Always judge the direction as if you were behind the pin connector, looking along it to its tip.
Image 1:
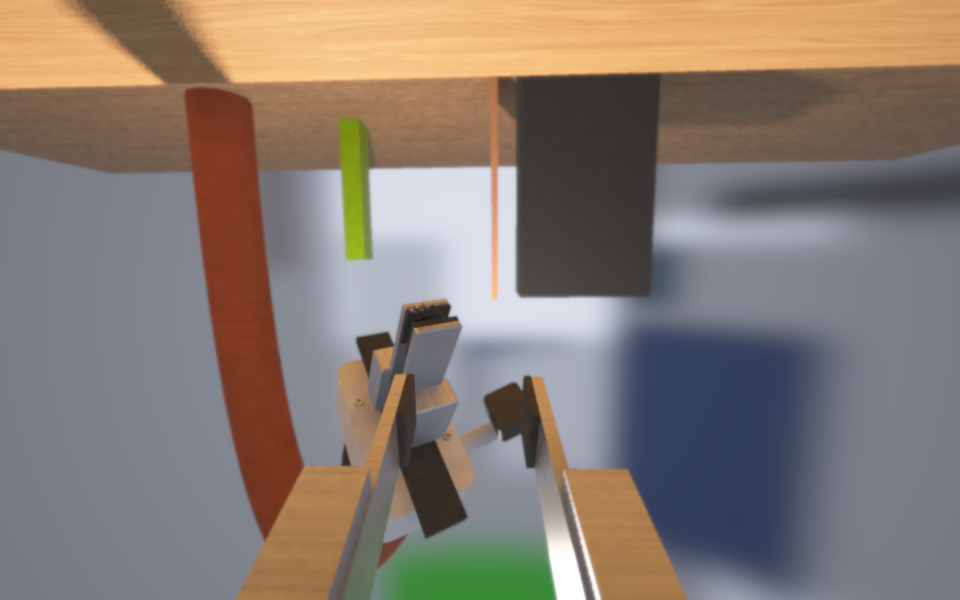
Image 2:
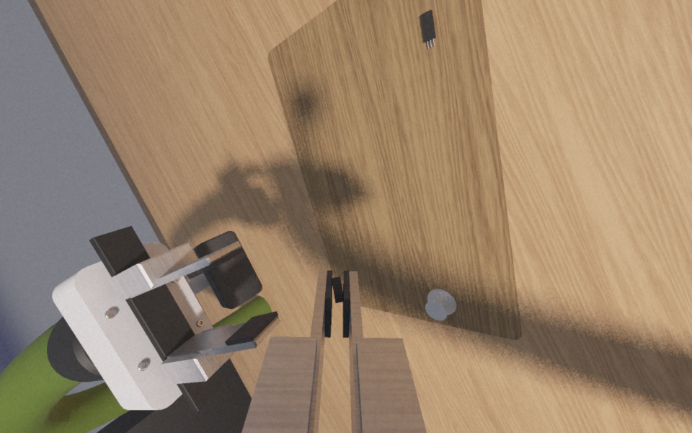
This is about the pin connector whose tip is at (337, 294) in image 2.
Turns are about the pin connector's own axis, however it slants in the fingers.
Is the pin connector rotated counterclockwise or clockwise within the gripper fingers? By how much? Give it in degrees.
counterclockwise, 11.7°
